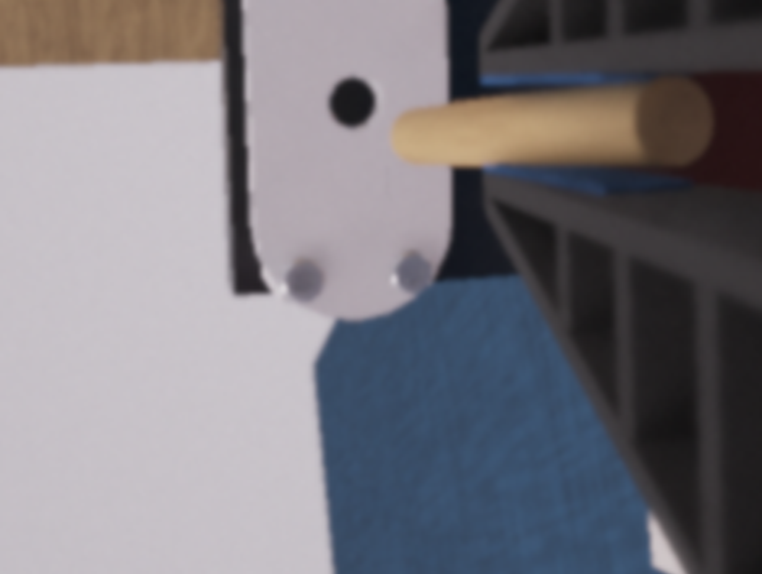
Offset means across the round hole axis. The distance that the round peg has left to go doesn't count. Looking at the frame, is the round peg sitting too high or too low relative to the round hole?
Too low
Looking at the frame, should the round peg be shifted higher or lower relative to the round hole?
Higher
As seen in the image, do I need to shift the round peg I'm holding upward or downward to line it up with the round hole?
upward
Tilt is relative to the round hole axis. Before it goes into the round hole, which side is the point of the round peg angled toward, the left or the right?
It's angled toward the left.
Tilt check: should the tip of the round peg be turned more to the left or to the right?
right
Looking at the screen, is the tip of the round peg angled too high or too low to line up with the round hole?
Too low
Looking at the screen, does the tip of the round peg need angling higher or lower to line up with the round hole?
Higher
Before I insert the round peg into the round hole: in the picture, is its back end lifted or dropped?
Lifted
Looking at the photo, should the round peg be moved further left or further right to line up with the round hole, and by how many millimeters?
Further left, 3.4 mm
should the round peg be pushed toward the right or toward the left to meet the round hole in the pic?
toward the left
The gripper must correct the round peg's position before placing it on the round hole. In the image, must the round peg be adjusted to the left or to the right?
To the left
